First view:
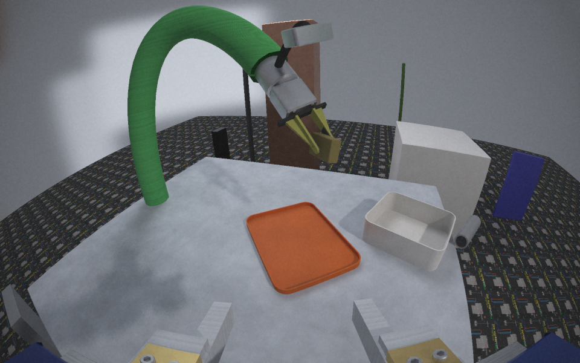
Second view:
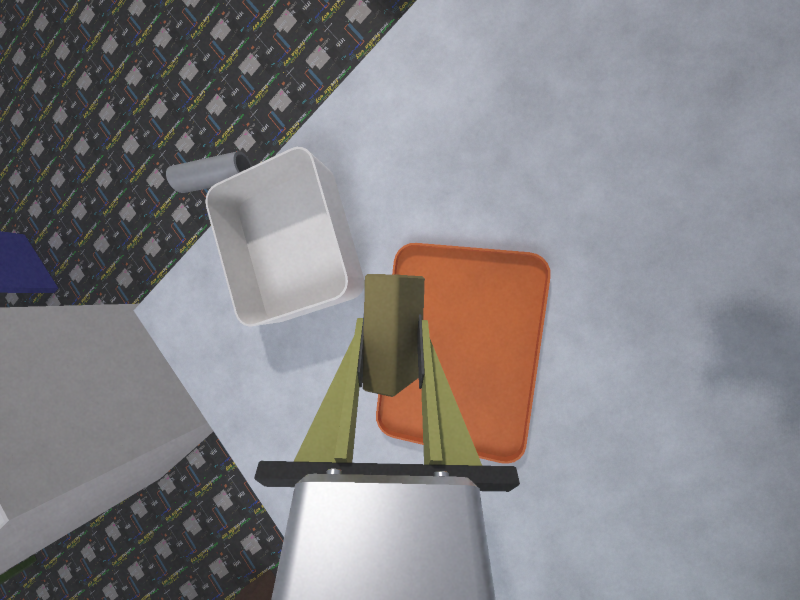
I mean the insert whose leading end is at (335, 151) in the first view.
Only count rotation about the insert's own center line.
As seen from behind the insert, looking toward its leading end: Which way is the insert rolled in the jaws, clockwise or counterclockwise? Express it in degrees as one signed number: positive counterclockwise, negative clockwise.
26.3
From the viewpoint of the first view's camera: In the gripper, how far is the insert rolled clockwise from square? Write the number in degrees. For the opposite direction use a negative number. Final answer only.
26.3
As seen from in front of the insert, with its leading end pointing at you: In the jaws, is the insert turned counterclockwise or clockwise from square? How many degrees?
26.3° clockwise
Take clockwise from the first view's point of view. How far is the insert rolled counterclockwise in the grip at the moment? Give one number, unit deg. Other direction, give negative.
-26.3
